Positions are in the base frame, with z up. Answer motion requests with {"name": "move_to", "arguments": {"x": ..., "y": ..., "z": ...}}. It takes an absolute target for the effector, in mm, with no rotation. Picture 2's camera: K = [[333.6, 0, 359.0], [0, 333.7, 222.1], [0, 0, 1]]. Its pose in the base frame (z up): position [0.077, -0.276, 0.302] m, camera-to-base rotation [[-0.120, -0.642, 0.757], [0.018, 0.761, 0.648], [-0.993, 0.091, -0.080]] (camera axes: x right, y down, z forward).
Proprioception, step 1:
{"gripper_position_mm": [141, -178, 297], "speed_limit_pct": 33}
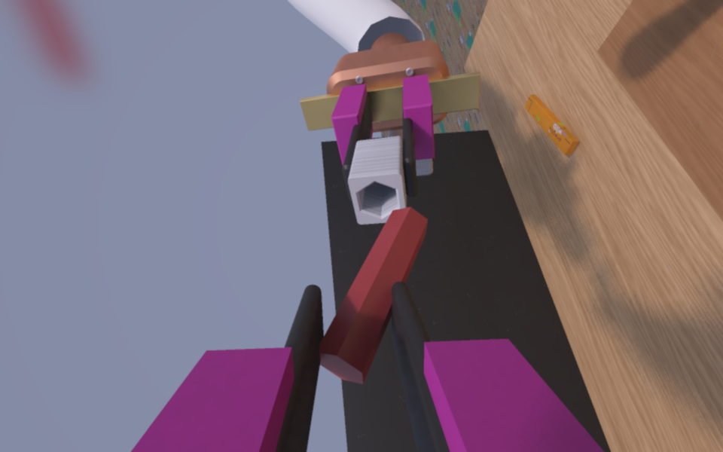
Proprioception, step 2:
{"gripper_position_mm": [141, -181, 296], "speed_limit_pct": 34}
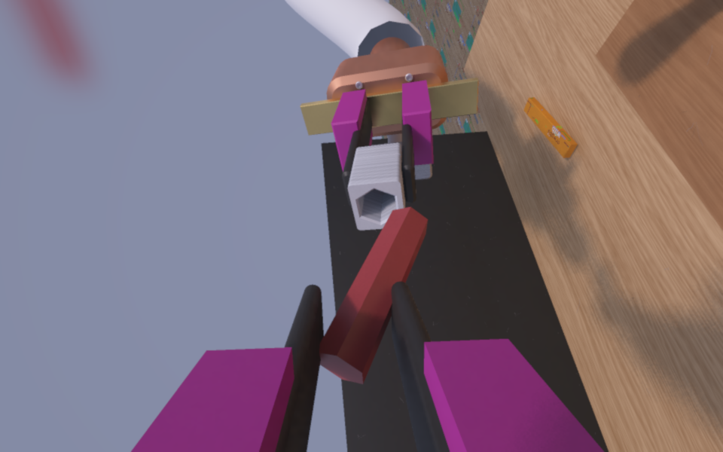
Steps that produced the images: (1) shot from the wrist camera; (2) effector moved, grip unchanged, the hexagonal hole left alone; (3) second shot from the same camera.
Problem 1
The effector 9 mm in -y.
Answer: {"name": "move_to", "arguments": {"x": 141, "y": -190, "z": 296}}

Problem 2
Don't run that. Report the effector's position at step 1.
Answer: [141, -178, 297]

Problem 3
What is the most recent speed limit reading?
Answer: 34%

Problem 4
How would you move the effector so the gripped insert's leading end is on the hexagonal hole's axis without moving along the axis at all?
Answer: {"name": "move_to", "arguments": {"x": 144, "y": -179, "z": 309}}
